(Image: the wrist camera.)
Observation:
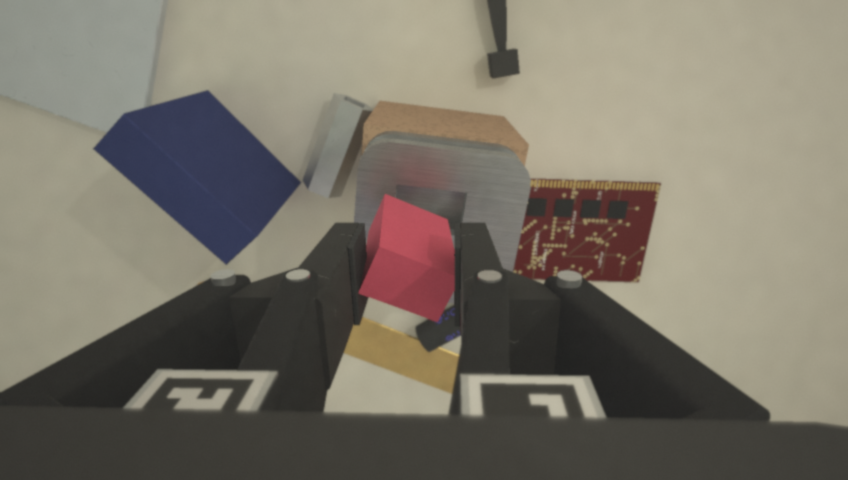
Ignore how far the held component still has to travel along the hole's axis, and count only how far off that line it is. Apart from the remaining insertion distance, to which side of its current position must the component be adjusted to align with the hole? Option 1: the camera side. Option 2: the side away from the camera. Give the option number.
1
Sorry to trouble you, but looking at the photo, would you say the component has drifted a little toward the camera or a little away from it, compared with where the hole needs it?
away
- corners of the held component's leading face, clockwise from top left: x=384, y=193, x=447, y=219, x=429, y=255, x=368, y=231
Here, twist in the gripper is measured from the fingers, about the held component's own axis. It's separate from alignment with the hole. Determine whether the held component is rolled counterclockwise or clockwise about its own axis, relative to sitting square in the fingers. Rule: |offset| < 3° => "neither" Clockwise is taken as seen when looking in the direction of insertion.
clockwise
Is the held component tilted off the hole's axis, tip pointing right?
no
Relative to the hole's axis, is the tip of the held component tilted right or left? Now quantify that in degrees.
3° left
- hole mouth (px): x=429, y=210
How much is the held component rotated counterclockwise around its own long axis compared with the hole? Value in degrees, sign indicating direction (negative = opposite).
-17
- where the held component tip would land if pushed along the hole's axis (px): x=409, y=213
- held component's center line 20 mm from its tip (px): x=408, y=250
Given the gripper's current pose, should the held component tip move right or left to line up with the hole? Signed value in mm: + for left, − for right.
-6.9
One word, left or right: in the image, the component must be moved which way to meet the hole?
right
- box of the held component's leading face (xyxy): [368, 193, 447, 255]
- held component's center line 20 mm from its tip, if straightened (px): x=405, y=250
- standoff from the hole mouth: 11.0 mm
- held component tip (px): x=407, y=225
